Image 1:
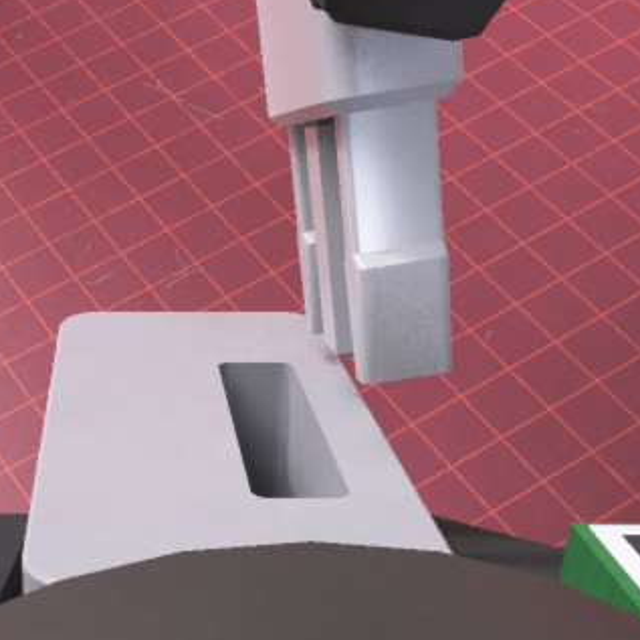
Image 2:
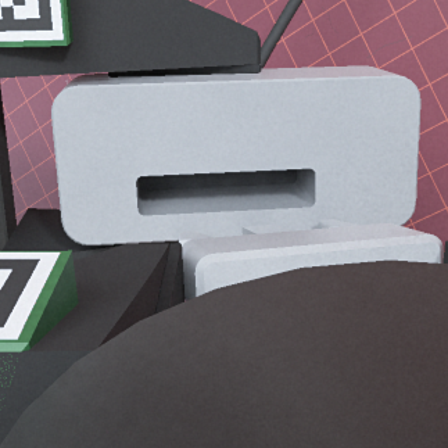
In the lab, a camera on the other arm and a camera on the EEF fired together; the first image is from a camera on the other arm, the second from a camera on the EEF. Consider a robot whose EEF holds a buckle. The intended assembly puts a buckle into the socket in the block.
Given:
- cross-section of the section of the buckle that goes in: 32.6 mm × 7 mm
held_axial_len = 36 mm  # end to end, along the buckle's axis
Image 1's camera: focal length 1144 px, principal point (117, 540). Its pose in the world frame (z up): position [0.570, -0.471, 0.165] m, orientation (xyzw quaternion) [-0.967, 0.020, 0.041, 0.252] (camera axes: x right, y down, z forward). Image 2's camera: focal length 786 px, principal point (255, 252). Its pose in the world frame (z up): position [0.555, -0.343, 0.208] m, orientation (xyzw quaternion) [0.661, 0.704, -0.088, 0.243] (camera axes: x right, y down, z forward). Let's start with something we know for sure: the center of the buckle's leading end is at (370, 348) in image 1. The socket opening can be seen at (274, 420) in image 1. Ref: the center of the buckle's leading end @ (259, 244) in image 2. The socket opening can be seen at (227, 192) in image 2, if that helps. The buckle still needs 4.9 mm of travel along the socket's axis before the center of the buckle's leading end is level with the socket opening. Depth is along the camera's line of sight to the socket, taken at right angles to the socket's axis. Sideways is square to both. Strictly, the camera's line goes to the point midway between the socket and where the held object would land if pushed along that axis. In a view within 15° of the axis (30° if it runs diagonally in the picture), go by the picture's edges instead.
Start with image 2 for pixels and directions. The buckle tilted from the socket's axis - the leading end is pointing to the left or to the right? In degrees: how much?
10° left

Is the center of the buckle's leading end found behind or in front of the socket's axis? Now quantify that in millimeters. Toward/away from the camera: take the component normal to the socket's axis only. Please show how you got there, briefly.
Image 2: leading end at (259, 244), socket at (227, 192)
Image 1: leading end at (370, 348), socket at (274, 420)
Let g be the gap along the axis, d the offset away from image 2's camera, and s the offset to the right in image 2
s ≈ 1.7 mm
In image 2 it looks 11.0 mm out along the axis: 0.25 g + 0.97 d - 0.02 s = 11.0
In image 1 it looks 6.8 mm out along the axis: 0.94 g + 0.17 d + 0.3 s = 6.8
Solving: g = 4.9 mm, d = 10.1 mm
Answer: 10.1 mm behind

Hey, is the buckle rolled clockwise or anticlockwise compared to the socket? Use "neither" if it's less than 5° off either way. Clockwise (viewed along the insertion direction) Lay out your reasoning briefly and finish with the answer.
Across its leading end, its midline runs from (258, 225) to (260, 262)
Matched to the socket, that would run from (258, 225) to (260, 262)
So it's rolled about 0°
Answer: neither

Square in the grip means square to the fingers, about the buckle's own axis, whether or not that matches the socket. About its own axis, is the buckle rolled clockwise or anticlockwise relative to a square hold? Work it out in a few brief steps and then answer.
Across its leading end, its midline runs from (258, 225) to (260, 262)
Square in the fingers, that would run from (259, 225) to (259, 262)
So it's rolled about 2° anticlockwise
Answer: anticlockwise

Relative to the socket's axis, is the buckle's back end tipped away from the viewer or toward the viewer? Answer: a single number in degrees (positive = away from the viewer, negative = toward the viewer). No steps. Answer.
-5

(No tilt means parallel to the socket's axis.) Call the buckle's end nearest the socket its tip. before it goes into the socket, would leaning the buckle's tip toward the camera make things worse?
no

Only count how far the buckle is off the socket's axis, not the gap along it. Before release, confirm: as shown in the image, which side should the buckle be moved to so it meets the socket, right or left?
Left

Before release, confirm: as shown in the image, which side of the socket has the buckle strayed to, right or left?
Right

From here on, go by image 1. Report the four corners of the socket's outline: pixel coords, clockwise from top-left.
(217, 362), (291, 362), (352, 498), (252, 498)

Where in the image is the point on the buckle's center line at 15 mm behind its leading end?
(355, 172)

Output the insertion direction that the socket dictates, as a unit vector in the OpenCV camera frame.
[0.00, 0.90, 0.44]

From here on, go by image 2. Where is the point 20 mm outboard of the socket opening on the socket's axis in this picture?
(239, 221)

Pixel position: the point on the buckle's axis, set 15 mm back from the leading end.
(283, 256)

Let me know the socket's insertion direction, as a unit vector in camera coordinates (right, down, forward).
[-0.13, -0.31, 0.94]

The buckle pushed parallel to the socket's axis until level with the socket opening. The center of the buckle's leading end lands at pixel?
(256, 236)

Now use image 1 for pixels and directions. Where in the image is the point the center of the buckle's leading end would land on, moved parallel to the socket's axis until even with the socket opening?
(365, 400)

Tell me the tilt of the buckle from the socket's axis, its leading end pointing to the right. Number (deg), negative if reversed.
10

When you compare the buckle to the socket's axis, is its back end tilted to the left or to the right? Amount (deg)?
10° left
